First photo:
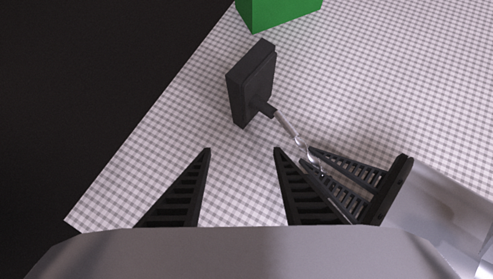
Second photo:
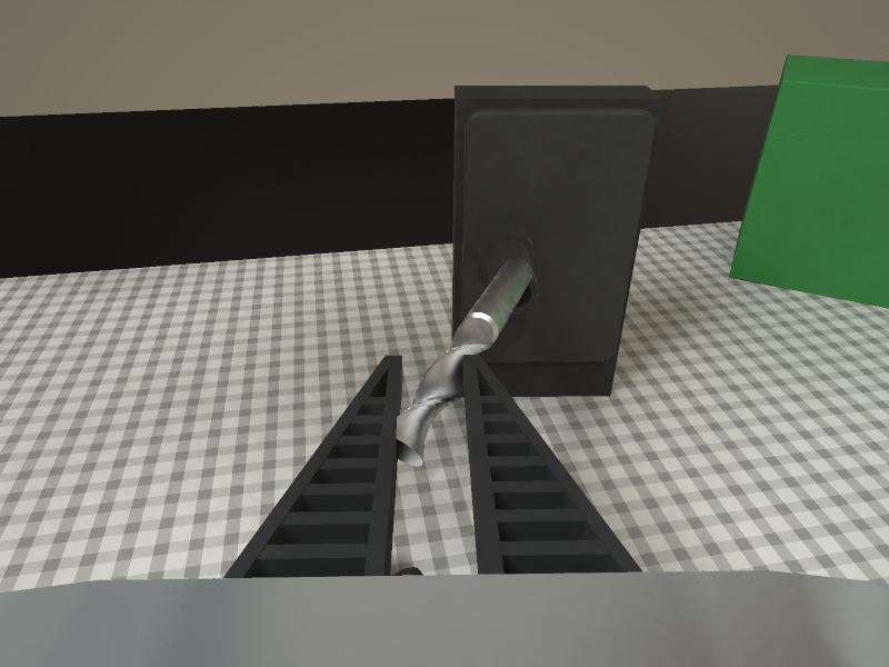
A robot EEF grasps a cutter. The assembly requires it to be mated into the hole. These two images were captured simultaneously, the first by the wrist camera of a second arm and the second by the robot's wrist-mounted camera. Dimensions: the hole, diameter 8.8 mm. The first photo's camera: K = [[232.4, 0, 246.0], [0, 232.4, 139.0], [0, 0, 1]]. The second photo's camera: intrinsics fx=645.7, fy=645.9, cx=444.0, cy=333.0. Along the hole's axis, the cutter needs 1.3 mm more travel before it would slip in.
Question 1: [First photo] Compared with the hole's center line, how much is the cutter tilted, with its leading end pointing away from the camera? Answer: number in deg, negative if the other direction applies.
14
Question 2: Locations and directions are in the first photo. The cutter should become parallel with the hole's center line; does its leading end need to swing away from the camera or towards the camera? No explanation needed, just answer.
Towards
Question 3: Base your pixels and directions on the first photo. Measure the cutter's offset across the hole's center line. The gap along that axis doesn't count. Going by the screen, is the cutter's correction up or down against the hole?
The correction is down on the screen.
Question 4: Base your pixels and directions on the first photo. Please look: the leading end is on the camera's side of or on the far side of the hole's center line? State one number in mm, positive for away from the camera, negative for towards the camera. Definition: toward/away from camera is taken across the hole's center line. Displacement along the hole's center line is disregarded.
-7
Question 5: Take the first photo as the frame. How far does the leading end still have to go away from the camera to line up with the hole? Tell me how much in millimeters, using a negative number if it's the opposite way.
7
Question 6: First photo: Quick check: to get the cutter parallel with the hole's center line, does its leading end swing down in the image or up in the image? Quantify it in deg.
16 degrees down
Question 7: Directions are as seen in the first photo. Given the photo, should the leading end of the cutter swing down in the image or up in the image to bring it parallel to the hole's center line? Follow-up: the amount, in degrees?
16 degrees down
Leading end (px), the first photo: [276, 112]
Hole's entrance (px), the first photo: [274, 114]
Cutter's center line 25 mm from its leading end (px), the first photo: [289, 129]
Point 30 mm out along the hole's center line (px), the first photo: [297, 130]
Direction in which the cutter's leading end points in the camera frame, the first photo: [-0.51, -0.76, 0.40]
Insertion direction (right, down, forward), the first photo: [-0.78, -0.57, 0.24]
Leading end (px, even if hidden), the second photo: [517, 272]
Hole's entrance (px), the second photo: [515, 293]
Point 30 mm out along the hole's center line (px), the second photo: [529, 356]
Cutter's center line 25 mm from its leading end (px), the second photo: [492, 310]
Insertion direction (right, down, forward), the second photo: [-0.02, -0.54, 0.84]
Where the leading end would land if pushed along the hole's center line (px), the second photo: [517, 269]
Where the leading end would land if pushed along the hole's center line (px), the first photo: [275, 111]
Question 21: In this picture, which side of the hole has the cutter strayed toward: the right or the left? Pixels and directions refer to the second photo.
It has strayed toward the right.
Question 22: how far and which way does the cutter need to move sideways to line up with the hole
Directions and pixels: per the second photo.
2 mm left
